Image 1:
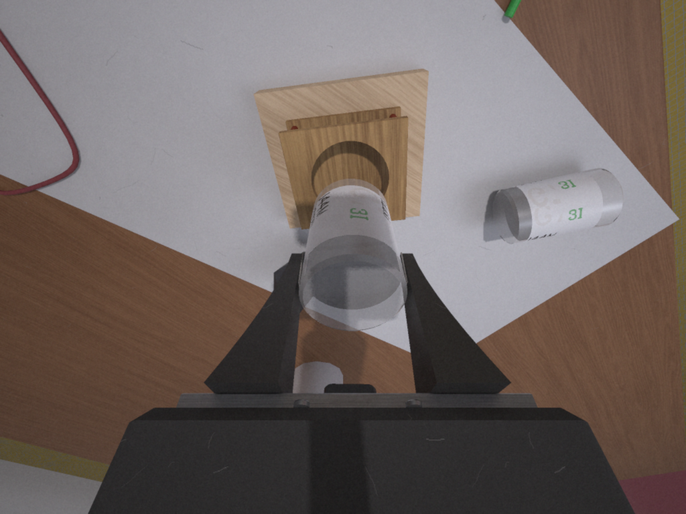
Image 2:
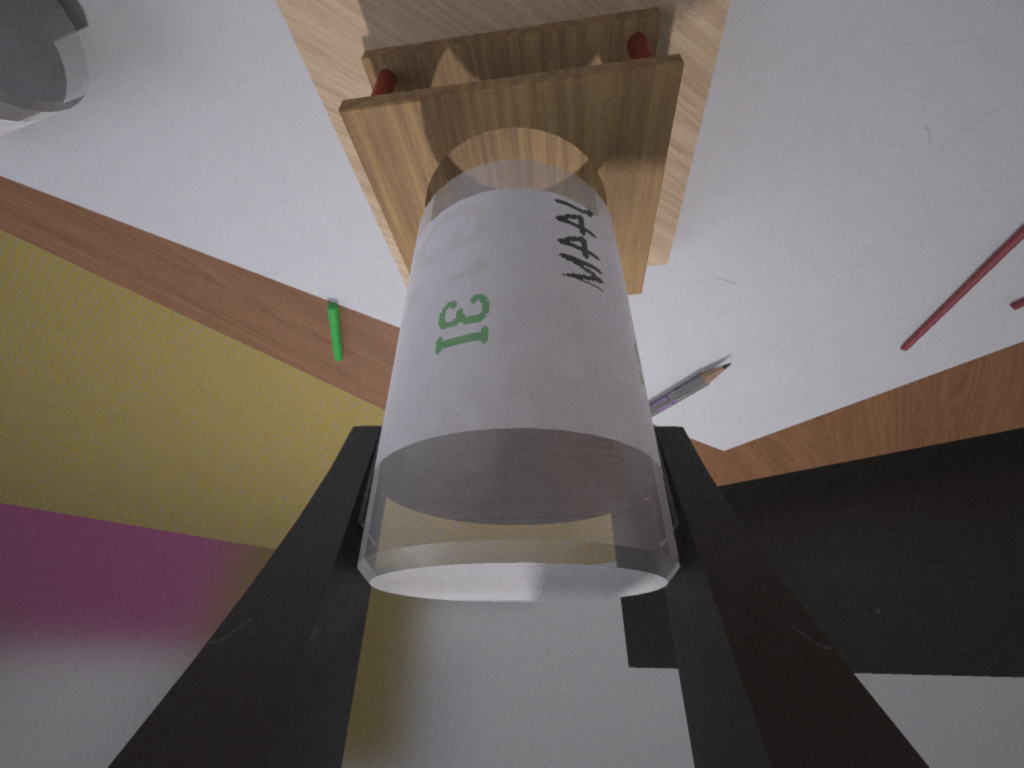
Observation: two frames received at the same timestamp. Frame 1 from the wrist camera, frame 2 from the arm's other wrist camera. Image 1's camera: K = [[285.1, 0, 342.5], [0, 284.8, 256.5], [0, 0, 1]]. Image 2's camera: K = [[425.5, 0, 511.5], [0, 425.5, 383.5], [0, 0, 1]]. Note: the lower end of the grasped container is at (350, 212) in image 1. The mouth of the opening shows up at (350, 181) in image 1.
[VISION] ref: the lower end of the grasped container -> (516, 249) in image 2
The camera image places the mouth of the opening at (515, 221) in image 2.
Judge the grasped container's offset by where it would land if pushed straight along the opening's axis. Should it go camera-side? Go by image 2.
No.
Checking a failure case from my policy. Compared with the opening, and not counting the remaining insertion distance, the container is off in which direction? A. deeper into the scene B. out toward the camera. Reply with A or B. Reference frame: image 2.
B
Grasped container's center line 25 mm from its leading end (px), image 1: (351, 234)
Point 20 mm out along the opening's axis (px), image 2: (515, 267)
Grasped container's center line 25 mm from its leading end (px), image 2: (516, 327)
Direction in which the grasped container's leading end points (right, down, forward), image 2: [0.00, -0.85, 0.53]
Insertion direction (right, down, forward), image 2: [0.01, -0.84, 0.54]
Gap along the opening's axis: 24.9 mm
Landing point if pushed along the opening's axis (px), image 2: (516, 188)
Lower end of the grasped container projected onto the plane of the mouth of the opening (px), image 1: (349, 195)
